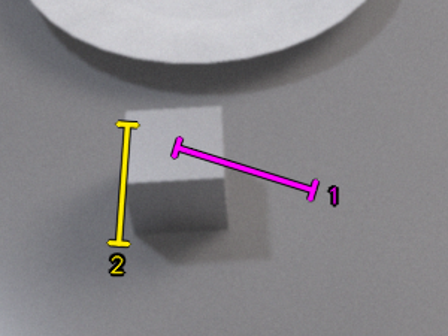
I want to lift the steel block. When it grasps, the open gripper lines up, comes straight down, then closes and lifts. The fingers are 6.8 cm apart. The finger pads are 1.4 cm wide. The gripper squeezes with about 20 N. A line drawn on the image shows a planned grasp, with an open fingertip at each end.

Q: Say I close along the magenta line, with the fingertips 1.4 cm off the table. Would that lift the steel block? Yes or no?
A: No
